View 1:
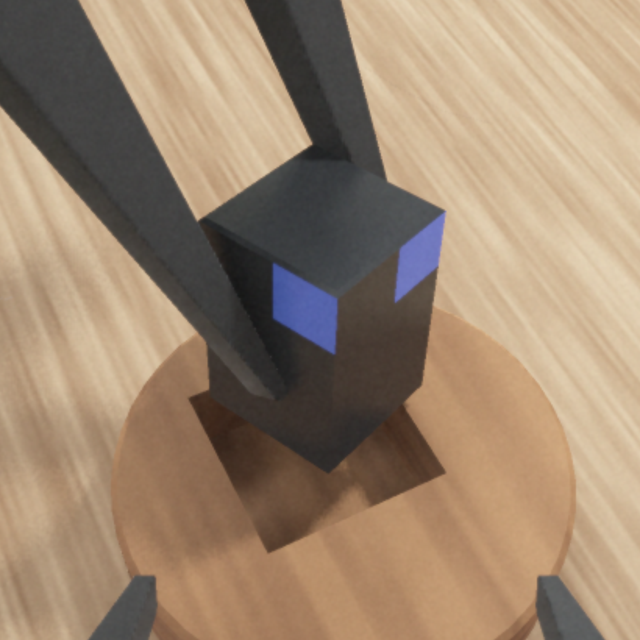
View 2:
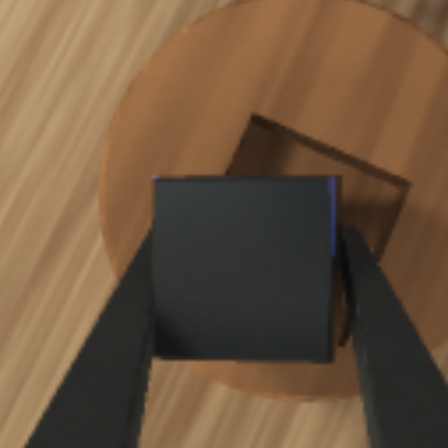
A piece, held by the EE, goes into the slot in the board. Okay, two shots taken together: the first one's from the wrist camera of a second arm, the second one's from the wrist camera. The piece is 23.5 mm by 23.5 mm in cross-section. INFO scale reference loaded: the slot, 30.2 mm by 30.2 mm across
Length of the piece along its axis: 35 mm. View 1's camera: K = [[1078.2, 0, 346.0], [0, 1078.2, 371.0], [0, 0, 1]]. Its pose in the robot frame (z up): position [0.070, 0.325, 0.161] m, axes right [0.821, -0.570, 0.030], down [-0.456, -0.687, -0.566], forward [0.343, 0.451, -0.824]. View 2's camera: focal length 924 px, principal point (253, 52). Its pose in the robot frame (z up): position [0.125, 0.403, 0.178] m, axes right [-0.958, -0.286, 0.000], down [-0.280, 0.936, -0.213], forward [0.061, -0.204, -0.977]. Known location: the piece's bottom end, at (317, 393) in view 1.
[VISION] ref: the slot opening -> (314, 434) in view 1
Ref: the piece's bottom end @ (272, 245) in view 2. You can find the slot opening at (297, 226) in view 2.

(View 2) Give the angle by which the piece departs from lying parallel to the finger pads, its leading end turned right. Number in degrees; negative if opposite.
8

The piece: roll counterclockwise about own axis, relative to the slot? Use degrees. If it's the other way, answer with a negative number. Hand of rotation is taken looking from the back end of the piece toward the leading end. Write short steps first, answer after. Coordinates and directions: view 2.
Across its leading end, its midline runs from (272, 178) to (273, 313)
Matched to the slot, that would run from (299, 183) to (246, 307)
So it's rolled about 24° counterclockwise
Answer: 24

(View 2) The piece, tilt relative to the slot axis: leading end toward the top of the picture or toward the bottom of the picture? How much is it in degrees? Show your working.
Leading end at (272, 245)
30 mm back along its center line: (246, 264)
If it were straight, that would be at (277, 243)
The difference has a component of 20.9 px toward the bottom of the picture
At about 7.57 px/mm, that's 20.9 / 7.57 = 2.8 mm
Its back end leans asin(2.8 / 30) = 5° that way, so its leading end points toward the top of the picture
Answer: up, 5°

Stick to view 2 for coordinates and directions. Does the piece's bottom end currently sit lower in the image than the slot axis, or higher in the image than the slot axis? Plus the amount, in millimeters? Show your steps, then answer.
Leading end at (272, 245), slot at (297, 226)
Gap along the axis ≈ 3.7 mm
Pushed straight in, it lands at (272, 245)
Its miss has a component of 18.5 px toward the bottom of the picture
Scale that way ≈ 5.94 px/mm
Offset = 18.5 / 5.94 = 3.1 mm
Answer: lower, 3.1 mm

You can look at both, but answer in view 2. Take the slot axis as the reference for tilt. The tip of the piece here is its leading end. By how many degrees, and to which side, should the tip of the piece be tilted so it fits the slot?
8° to the left

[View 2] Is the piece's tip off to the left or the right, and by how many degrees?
The right, 8°
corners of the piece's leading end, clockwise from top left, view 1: (215, 399), (307, 324), (416, 388), (327, 472)
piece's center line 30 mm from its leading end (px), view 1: (322, 243)
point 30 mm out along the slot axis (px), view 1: (316, 318)
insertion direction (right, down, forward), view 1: [-0.03, 0.57, 0.82]
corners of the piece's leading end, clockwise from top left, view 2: (207, 178), (338, 177), (341, 314), (207, 312)
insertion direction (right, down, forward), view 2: [0.00, 0.21, 0.98]
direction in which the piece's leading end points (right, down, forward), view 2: [0.14, 0.12, 0.98]
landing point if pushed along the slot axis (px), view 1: (317, 406)

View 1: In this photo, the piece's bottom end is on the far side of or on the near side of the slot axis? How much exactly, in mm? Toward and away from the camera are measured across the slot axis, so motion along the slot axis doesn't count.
far side, 5.3 mm

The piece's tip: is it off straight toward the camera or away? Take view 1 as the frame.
Toward, by 10°.
